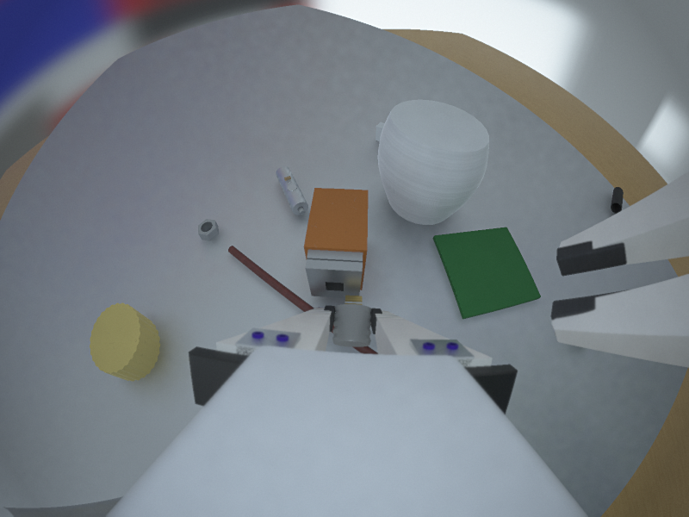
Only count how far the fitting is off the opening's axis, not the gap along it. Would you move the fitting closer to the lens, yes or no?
Yes
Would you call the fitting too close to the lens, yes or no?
No
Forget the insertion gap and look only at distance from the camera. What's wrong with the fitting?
Too far from the camera.
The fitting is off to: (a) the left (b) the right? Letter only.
b
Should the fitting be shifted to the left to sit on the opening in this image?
Yes
